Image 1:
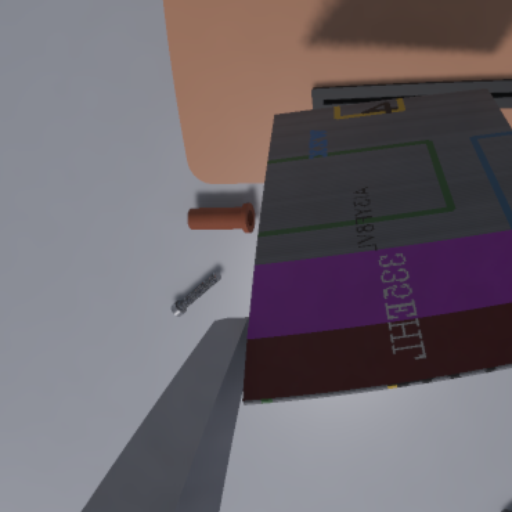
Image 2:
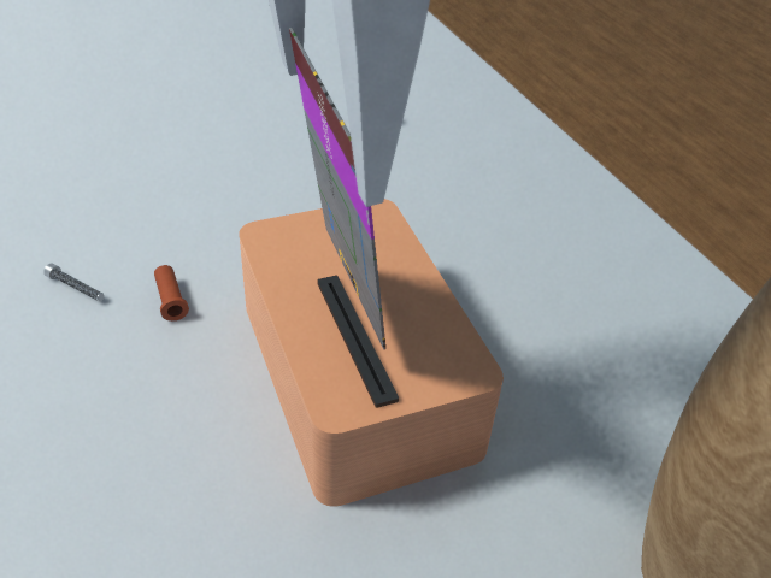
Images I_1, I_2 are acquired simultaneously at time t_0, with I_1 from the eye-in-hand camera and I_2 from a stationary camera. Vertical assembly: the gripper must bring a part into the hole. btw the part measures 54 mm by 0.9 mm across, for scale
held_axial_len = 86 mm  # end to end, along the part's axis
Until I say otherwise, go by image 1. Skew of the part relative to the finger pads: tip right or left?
Left
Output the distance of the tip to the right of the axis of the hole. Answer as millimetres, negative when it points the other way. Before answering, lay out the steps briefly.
Tip at (381, 101), hole at (422, 97)
Gap along the axis ≈ 13.0 mm
Pushed straight in, it lands at (386, 89)
Its miss has a component of 35.9 px left
Scale that way ≈ 3.69 px/mm
Offset = 35.9 / 3.69 = 9.7 mm
Final answer: -9.7
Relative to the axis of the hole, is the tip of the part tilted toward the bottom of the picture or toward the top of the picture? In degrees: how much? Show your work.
Tip at (381, 101)
50 mm back along its center line: (407, 220)
If it were straight, that would be at (353, 179)
The difference has a component of 44.0 px toward the bottom of the picture
At about 5.23 px/mm, that's 44.0 / 5.23 = 8.4 mm
Its back end leans asin(8.4 / 50) = 10° that way, so its tip points toward the top of the picture
Final answer: Up, 10 deg
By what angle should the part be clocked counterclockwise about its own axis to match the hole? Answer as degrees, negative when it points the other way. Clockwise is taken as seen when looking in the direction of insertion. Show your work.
Across its tip, its midline runs from (280, 115) to (481, 90)
Matched to the hole, that would run from (279, 113) to (481, 92)
So it's rolled about 1° counterclockwise
Final answer: -1
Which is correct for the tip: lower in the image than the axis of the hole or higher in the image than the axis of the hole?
Higher
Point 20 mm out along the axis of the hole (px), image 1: (419, 119)
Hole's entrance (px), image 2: (355, 334)
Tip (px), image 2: (354, 286)
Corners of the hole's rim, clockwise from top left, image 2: (329, 285), (332, 284), (384, 390), (380, 391)
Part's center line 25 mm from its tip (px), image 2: (347, 240)
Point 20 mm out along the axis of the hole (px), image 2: (356, 291)
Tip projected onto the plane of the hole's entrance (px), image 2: (353, 313)
